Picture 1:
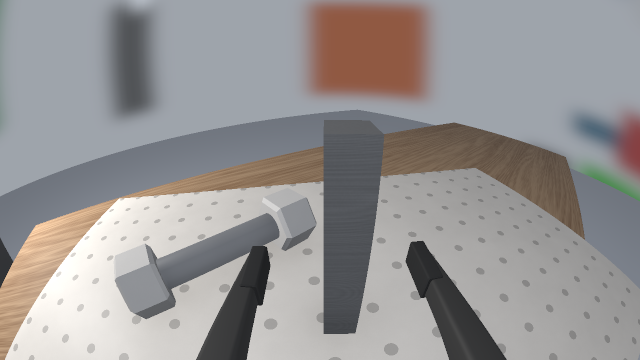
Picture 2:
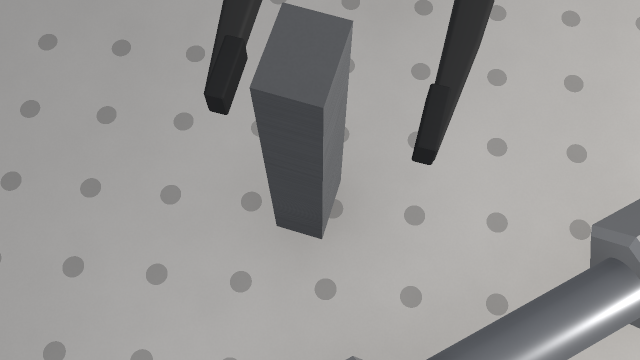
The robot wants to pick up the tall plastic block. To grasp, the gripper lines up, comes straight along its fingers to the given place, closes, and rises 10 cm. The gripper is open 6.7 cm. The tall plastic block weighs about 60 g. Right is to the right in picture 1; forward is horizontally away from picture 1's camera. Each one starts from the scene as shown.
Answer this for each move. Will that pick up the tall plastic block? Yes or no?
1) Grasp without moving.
Yes
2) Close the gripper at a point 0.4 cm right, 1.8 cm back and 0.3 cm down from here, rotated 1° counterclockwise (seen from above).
No
